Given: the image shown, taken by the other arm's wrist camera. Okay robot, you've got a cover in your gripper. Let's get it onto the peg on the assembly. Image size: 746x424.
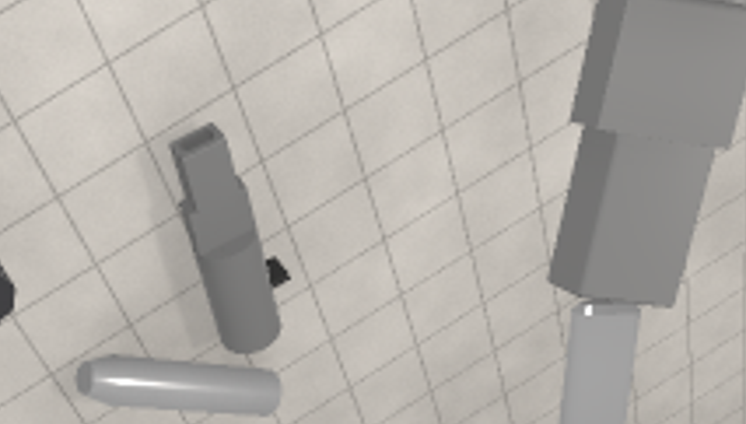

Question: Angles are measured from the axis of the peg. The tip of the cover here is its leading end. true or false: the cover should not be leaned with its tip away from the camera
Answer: false
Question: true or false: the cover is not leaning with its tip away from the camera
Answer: true
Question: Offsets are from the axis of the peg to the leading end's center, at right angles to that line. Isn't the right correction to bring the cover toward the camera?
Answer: No
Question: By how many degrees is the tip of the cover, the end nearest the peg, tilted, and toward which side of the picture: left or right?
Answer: 7° to the left
